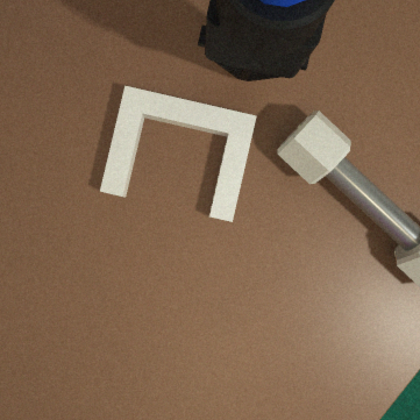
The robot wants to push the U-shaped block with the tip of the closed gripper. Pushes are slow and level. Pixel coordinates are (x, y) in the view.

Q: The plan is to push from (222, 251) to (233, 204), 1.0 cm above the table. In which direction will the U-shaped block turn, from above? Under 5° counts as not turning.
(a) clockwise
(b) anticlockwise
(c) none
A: b
